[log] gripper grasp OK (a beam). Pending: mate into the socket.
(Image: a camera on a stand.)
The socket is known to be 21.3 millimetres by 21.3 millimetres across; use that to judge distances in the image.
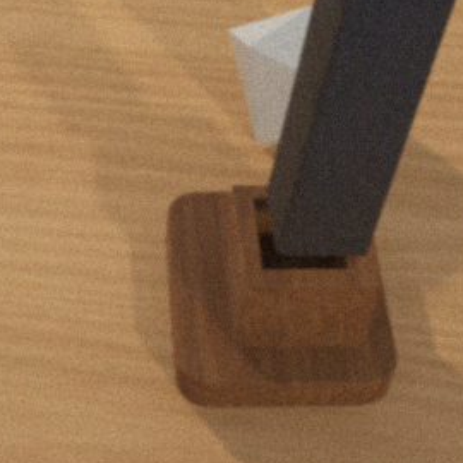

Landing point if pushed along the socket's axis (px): (309, 254)
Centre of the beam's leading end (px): (316, 220)
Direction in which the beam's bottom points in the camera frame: [-0.07, 0.65, 0.76]
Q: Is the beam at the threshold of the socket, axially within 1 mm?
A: No
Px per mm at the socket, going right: 4.4
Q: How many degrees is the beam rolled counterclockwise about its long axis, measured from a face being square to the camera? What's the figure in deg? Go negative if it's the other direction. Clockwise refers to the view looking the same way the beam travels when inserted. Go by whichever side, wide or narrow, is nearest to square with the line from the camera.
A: +20
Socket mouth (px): (303, 232)
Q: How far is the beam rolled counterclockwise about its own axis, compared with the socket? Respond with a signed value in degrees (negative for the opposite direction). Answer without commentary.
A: +1
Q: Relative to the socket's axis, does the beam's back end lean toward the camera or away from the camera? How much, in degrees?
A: 1° away
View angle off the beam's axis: 43°
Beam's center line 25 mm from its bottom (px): (340, 140)
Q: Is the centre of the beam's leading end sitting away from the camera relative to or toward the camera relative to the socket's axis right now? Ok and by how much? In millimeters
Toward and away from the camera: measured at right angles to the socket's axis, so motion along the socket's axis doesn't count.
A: 6.1 mm toward
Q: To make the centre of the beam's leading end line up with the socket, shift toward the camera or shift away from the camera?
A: Away
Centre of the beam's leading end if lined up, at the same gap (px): (310, 198)
